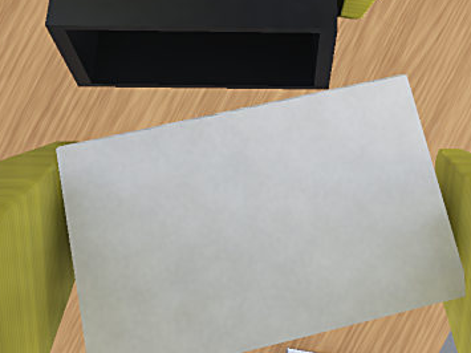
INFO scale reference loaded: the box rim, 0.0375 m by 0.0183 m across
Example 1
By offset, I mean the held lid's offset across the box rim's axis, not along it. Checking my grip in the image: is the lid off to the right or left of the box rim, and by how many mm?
Right, 6 mm
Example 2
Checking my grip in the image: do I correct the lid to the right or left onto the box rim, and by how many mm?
Left, 6 mm
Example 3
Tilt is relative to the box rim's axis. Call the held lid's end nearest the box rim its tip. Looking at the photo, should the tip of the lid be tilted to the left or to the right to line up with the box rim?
To the right.
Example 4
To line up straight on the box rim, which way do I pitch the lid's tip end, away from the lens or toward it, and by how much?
Away from the lens, 8°
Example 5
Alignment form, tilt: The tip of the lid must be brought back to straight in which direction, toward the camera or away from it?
The tip must be brought back 8° away from the camera.
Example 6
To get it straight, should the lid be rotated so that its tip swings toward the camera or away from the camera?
Away from the camera
